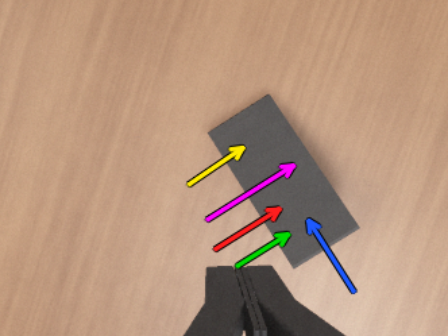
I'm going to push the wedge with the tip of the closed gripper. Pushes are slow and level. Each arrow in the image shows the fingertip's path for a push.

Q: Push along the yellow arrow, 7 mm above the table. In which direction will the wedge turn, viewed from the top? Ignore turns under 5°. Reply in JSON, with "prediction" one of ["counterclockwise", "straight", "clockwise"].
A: {"prediction": "clockwise"}
